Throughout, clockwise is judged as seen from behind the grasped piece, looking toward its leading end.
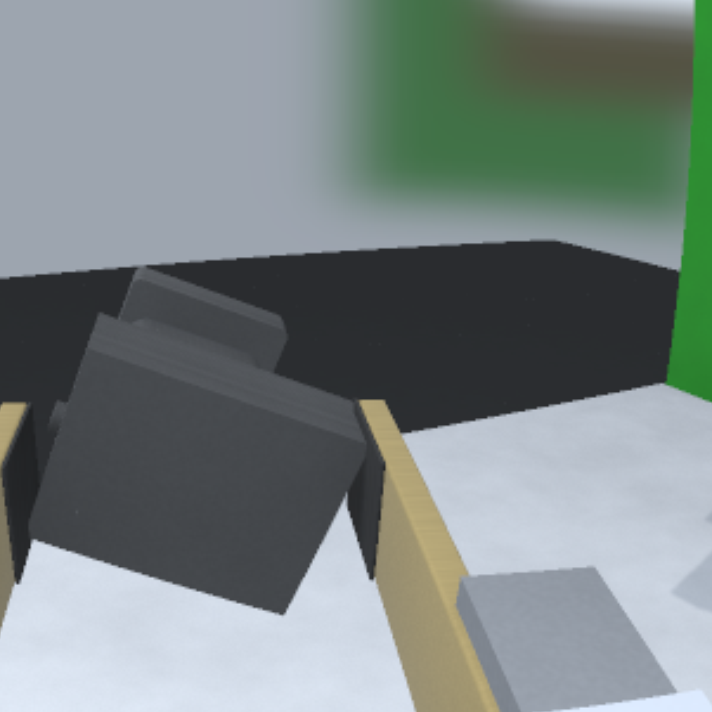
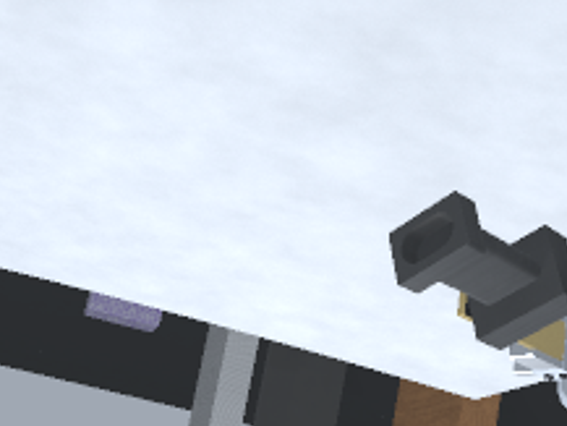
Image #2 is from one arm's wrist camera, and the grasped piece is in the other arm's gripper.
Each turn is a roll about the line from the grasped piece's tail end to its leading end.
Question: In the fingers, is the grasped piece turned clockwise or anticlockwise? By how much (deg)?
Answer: Clockwise, 21°
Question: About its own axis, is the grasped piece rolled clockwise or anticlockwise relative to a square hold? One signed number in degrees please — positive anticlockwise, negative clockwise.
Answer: -21
